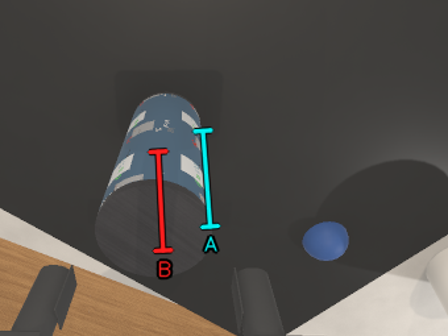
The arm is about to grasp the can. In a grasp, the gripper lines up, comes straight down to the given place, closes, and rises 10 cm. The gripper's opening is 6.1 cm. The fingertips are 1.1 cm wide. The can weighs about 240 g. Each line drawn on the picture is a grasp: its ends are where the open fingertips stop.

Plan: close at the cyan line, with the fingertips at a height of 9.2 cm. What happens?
A finger catches its edge, and pushes it aside.
